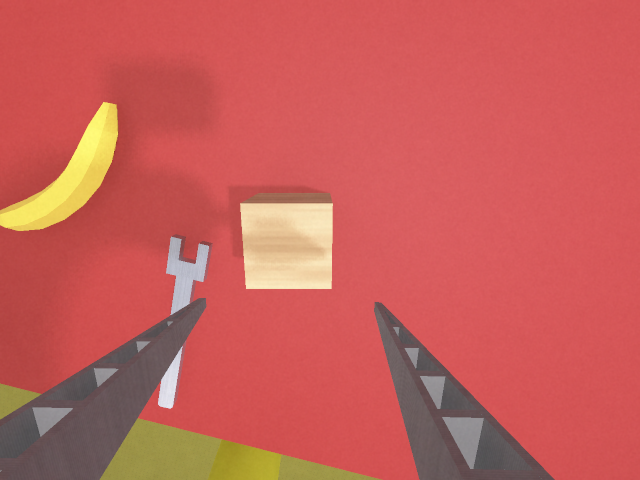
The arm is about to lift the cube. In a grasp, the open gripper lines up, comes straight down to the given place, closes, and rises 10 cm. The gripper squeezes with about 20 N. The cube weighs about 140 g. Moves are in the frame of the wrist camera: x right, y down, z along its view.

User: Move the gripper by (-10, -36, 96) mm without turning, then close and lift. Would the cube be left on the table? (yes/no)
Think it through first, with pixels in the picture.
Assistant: Open fingertips: (239, 232) and (340, 234)
Their height above the table: 25 mm
Way in: clear.
The fingers overlap it by 36 mm from their tips.
Width at the pads: 61 mm
Once gripped, the pads press on it head-on.
Weight: about 140 g
Center of mass: (291, 236), 2 mm horizontally from the middle of where it's gripped
The pads can hold that.
Answer: no

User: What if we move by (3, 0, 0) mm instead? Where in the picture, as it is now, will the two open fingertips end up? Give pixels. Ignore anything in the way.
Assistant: (212, 302) and (380, 306)

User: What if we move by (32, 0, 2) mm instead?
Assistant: (274, 301) and (440, 305)

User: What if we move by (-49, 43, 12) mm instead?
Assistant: (121, 380) and (276, 384)

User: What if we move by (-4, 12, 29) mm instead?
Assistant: (218, 313) and (358, 316)
